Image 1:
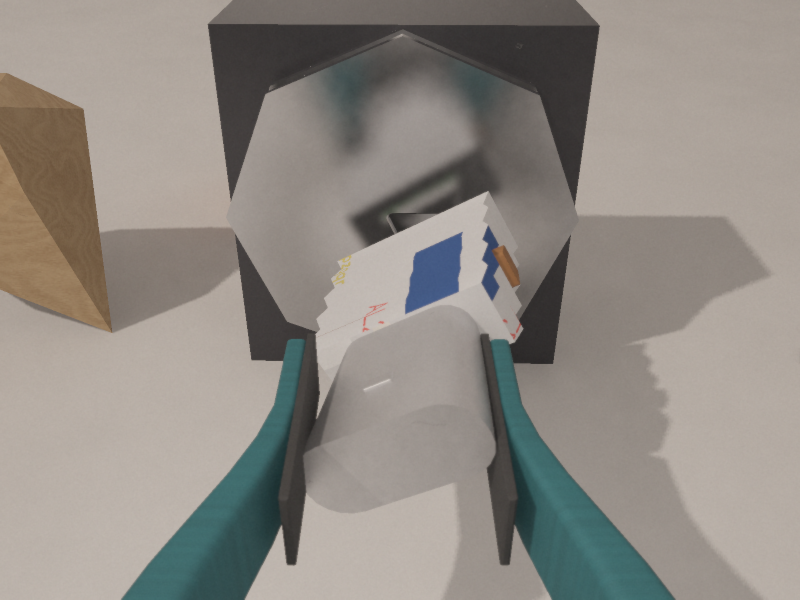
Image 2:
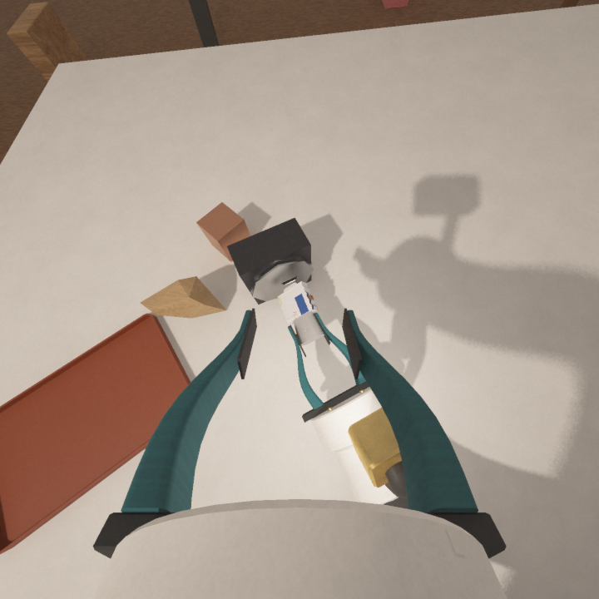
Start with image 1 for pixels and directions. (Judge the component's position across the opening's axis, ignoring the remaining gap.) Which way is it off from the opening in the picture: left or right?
Left
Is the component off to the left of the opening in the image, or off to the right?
It's off to the left.
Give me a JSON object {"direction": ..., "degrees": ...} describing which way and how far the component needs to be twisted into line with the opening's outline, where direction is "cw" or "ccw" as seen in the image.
{"direction": "cw", "degrees": 30}
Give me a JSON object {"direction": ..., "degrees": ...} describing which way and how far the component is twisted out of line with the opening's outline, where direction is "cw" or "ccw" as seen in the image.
{"direction": "ccw", "degrees": 30}
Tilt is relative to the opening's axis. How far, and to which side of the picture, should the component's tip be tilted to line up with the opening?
5° to the left
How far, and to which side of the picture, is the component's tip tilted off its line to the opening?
5° to the right
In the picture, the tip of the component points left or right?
right
